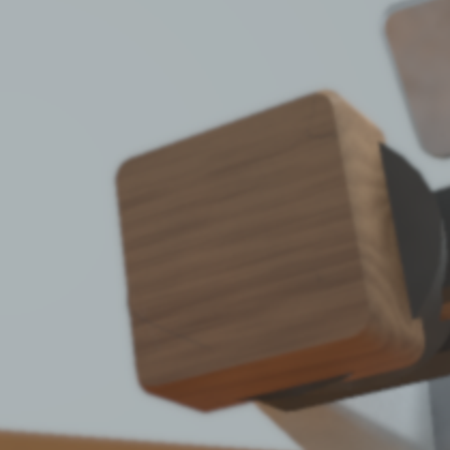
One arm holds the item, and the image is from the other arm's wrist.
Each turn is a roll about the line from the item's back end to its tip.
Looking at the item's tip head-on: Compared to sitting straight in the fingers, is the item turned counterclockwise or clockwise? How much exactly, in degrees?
counterclockwise, 6 degrees
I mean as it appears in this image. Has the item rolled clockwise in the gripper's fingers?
no
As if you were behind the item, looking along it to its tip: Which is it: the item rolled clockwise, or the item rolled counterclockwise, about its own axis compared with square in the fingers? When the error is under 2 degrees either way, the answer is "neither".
clockwise
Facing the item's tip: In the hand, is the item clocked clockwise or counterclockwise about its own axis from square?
counterclockwise
